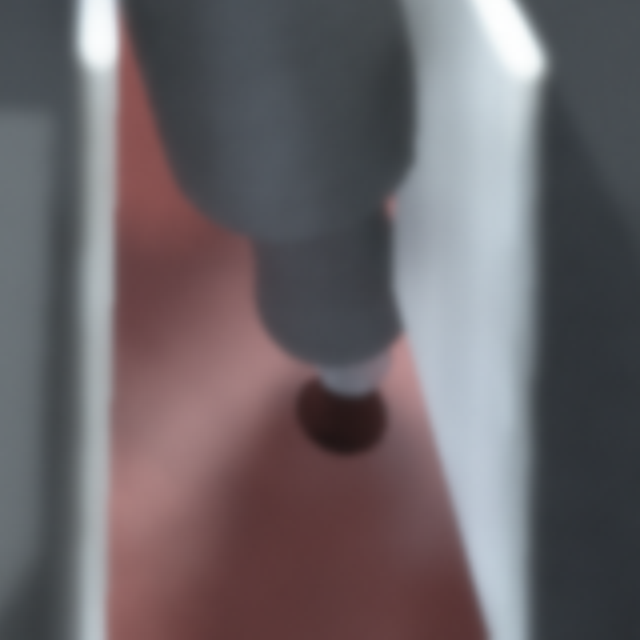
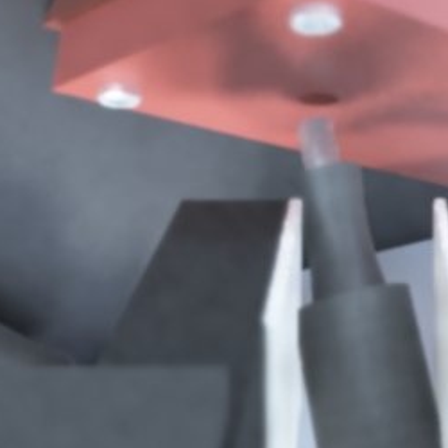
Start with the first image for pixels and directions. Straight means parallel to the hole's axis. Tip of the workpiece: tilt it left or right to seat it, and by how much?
Left by 13°
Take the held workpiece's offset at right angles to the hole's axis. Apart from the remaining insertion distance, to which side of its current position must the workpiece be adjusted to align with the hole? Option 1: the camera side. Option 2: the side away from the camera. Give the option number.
1
